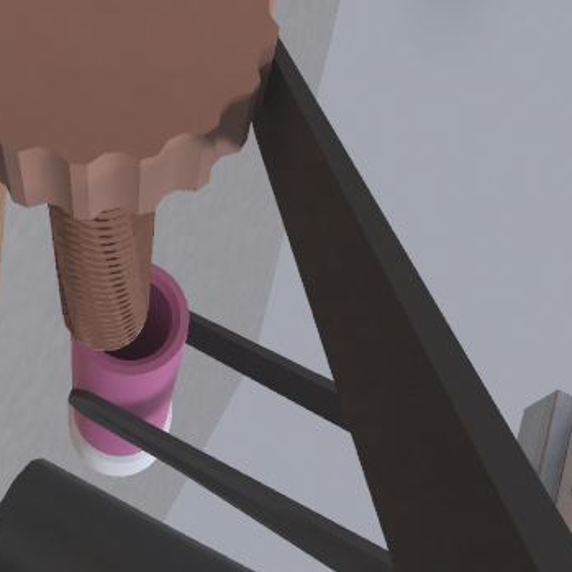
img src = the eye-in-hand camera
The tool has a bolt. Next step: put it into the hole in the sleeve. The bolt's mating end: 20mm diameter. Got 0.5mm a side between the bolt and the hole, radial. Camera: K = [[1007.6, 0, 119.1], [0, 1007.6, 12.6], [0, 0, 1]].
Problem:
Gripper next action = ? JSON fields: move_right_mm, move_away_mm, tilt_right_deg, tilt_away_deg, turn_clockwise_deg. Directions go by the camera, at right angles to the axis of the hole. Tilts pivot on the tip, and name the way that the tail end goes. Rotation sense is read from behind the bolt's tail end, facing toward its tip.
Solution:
{"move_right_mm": 5.9, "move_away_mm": 3.8, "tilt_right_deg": 1, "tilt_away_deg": 2, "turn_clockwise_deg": 0}
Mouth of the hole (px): [129, 314]
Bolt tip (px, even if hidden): [105, 309]
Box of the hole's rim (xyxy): [87, 273, 172, 357]
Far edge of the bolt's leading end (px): [108, 271]
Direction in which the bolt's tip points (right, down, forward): [0.00, 0.57, 0.82]
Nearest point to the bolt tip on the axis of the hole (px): [131, 295]
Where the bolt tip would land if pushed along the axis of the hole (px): [104, 328]
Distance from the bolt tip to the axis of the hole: 7.0 mm
